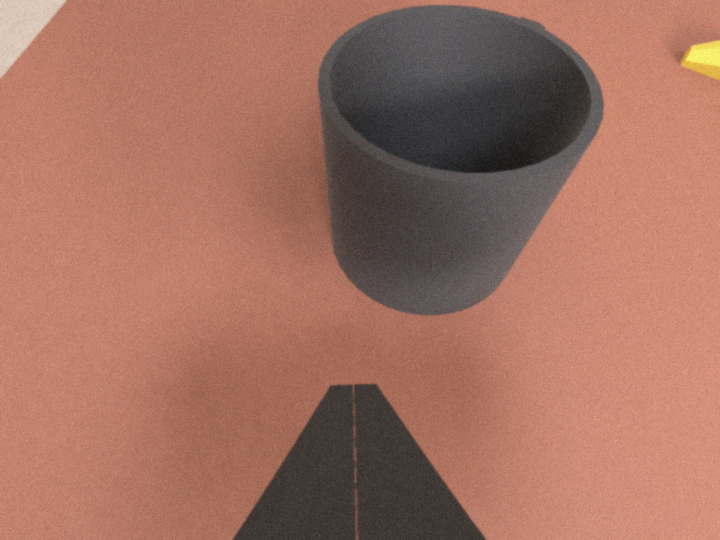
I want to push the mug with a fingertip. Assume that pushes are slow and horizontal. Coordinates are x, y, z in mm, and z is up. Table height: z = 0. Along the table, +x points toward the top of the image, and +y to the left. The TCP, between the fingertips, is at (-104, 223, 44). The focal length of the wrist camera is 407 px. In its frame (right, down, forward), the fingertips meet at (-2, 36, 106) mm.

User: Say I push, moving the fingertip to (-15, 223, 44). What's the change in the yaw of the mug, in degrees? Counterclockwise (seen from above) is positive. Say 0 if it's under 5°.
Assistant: -28

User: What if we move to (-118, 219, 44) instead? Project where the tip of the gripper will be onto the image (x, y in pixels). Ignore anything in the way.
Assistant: (367, 468)

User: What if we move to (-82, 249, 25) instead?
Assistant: (274, 352)

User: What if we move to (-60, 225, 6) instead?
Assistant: (350, 314)

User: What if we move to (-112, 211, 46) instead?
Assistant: (399, 439)

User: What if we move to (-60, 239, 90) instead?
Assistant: (279, 157)

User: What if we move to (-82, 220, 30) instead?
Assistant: (362, 346)
